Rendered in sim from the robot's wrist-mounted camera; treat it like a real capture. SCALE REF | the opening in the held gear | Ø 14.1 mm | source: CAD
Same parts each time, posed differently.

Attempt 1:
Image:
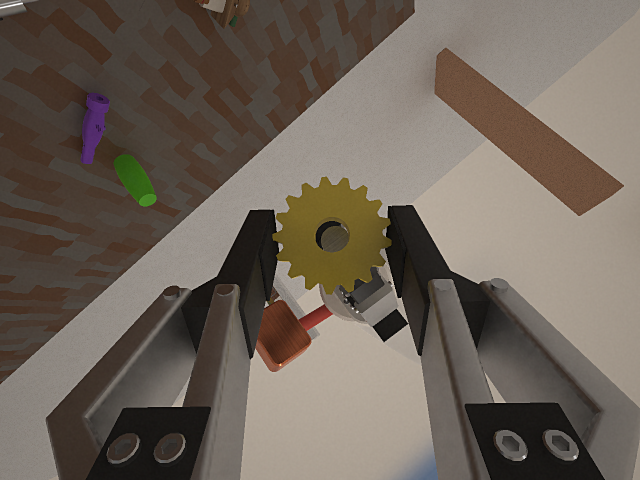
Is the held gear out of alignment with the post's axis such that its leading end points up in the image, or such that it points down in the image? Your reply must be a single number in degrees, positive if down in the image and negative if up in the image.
0
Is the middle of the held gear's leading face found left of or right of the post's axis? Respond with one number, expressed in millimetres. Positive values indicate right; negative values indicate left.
-1.6
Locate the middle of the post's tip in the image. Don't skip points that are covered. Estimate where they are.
x=335, y=240

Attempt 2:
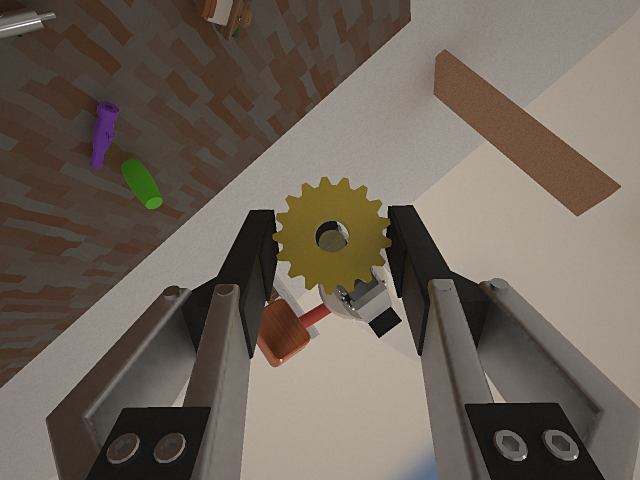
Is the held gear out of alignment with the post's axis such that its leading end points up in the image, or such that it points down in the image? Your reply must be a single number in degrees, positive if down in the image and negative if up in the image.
0
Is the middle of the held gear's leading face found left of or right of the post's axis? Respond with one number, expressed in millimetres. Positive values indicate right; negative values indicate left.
0.0
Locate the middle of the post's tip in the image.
x=332, y=243

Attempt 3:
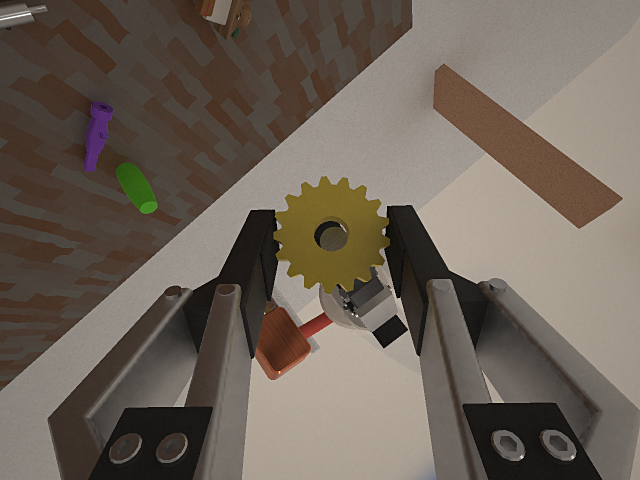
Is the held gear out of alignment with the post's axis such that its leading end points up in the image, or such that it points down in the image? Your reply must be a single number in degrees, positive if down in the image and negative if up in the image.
0
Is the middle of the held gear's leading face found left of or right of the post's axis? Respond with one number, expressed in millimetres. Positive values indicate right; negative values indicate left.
-1.7
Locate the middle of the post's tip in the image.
x=334, y=241

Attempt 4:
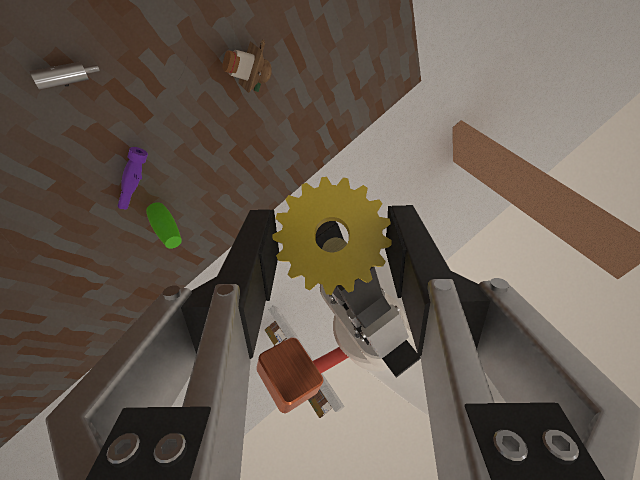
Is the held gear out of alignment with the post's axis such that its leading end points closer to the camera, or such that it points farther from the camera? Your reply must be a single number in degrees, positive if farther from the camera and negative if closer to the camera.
+12
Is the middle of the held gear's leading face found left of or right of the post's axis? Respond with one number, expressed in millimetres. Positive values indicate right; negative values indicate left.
-0.2
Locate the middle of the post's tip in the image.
x=335, y=250

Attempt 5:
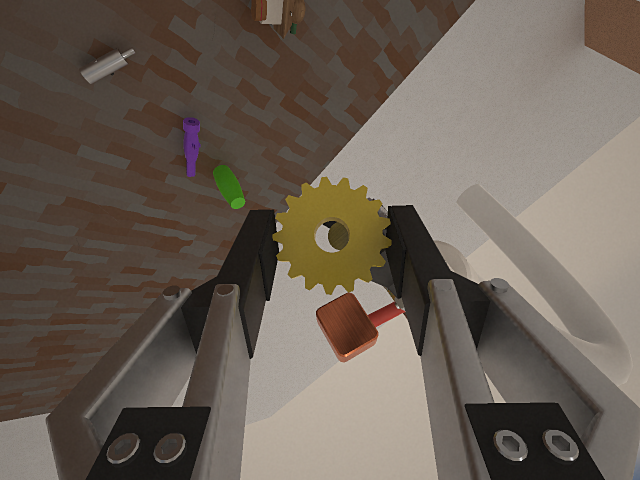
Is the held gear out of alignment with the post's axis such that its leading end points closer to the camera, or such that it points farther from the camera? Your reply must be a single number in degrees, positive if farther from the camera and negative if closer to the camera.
+20
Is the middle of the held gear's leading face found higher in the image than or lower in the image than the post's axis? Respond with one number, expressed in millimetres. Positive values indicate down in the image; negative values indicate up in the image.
+1.6
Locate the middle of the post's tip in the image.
x=341, y=235
